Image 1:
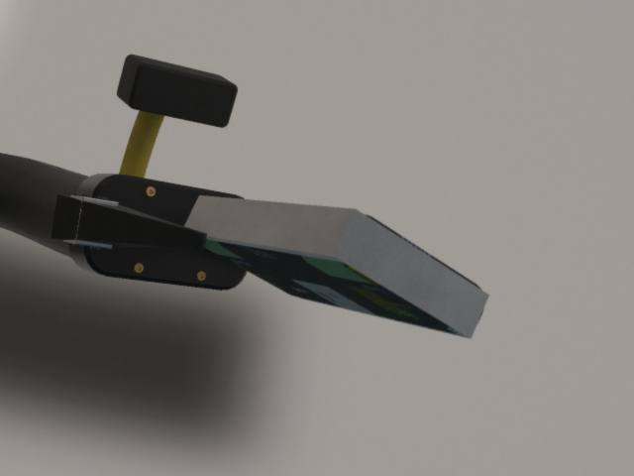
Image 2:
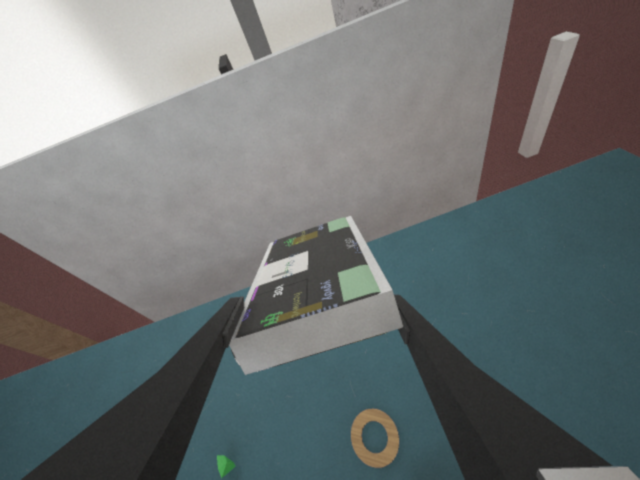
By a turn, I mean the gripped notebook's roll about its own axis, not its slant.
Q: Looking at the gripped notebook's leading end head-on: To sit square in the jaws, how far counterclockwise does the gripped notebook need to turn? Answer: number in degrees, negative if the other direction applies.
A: 19
